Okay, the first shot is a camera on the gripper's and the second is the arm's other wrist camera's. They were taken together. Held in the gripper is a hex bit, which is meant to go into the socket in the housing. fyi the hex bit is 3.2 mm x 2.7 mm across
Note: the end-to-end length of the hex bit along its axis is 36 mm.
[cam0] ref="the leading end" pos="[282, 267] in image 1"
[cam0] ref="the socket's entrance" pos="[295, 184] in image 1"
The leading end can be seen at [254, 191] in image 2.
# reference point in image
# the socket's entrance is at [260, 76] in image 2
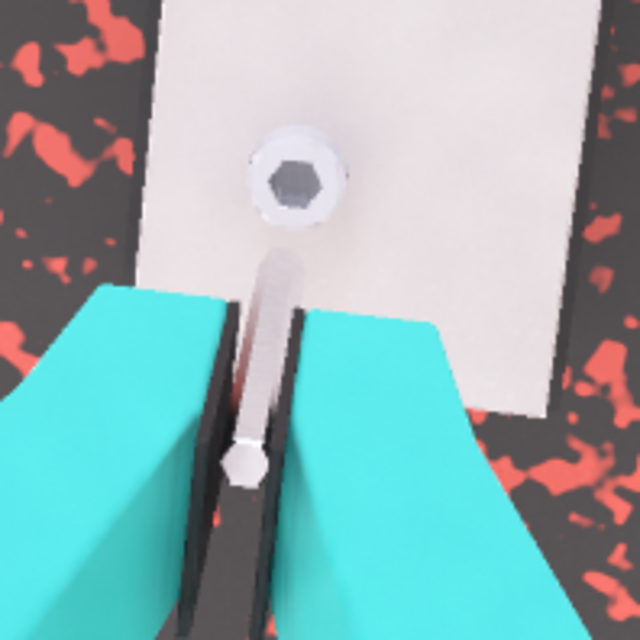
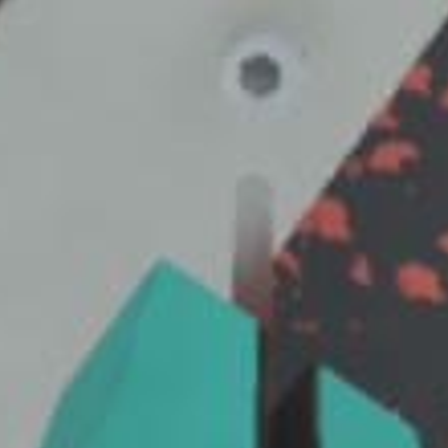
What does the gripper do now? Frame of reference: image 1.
It's lined up and straight, so guide it straight in.
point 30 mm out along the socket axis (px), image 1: [271, 308]
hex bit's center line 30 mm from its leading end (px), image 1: [253, 423]
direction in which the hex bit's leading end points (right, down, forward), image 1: [0.06, -0.24, 0.97]
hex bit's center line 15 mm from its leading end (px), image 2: [251, 296]
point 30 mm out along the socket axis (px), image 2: [254, 254]
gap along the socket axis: 21.0 mm
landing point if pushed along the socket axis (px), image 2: [258, 74]
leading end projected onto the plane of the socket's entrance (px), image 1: [297, 185]

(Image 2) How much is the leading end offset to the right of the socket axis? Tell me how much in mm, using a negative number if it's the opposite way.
-0.2
